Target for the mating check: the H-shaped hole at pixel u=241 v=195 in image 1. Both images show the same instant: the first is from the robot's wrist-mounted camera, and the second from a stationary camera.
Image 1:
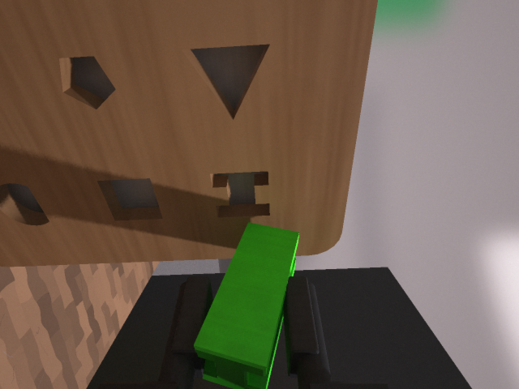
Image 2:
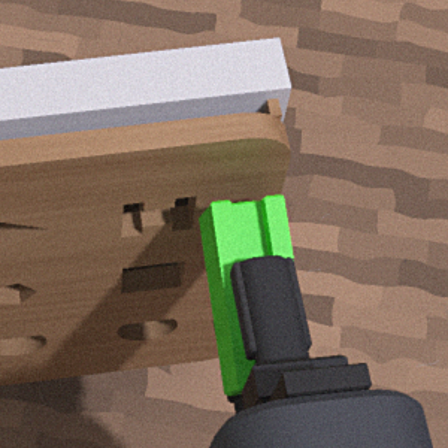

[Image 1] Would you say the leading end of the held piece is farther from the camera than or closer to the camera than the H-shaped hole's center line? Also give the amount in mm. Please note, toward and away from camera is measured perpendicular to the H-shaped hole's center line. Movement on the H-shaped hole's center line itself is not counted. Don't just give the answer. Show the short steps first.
Image 1: tip at (272, 243), H-shaped hole at (241, 195)
Image 2: tip at (239, 205), H-shaped hole at (158, 217)
Let g be the gap along the axis, d the offset away from image 1's camera, and s the offset to the right in image 1
s ≈ 12.0 mm
In image 1 it looks 18.5 mm out along the axis: 0.61 g + 0.79 d - 0.07 s = 18.5
In image 2 it looks 0.6 mm out along the axis: 0.9 g + 0.07 d - 0.43 s = 0.6
Solving: g = 4.8 mm, d = 20.8 mm
=> Farther, 20.8 mm
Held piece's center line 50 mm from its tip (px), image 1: (230, 372)
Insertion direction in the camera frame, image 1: [0.00, -0.60, 0.80]
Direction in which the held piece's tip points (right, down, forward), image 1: [0.27, -0.59, 0.76]
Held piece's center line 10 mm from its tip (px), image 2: (245, 240)
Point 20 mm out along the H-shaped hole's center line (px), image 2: (169, 281)
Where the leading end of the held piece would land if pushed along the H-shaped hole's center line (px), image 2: (236, 190)
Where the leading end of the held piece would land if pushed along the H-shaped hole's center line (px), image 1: (272, 235)
